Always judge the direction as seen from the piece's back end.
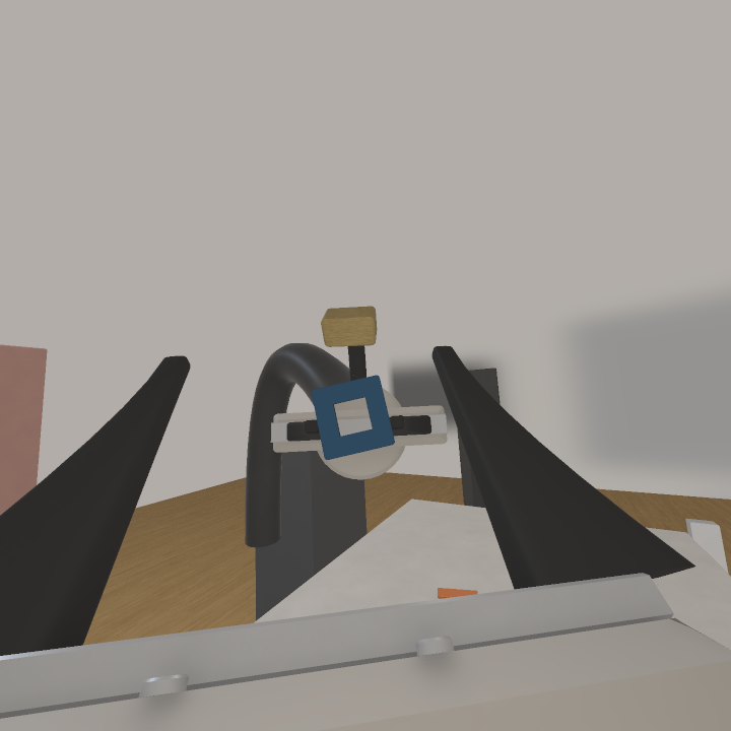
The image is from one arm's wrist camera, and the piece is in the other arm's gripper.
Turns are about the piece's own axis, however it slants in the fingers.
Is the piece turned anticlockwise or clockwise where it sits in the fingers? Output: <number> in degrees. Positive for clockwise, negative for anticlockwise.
10
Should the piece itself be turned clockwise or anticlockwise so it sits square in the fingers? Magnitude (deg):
Anticlockwise, 10 degrees
